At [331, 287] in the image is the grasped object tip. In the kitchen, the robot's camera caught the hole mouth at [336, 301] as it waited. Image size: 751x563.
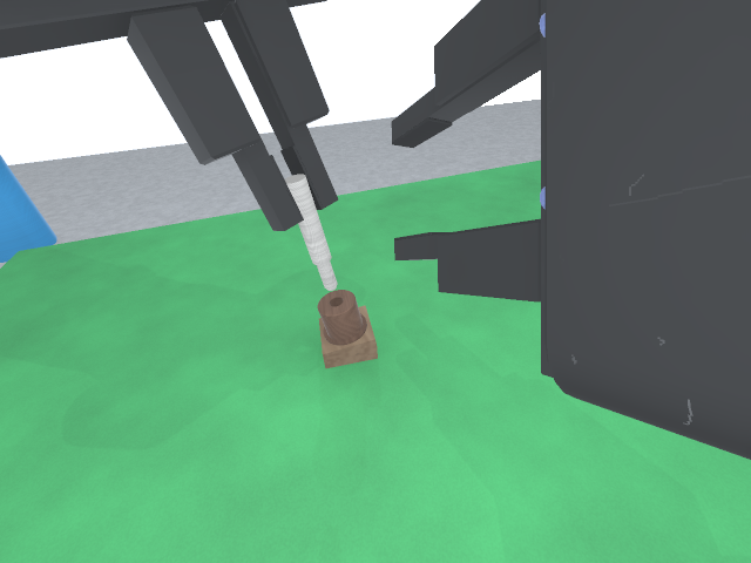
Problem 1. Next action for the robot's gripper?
It's lined up and straight, so push it straight in.
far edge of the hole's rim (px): [334, 297]
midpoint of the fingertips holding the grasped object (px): [306, 215]
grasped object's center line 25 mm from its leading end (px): [316, 243]
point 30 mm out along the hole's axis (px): [318, 251]
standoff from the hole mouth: 9.1 mm
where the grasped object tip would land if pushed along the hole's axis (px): [336, 301]
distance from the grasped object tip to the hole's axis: 0.2 mm
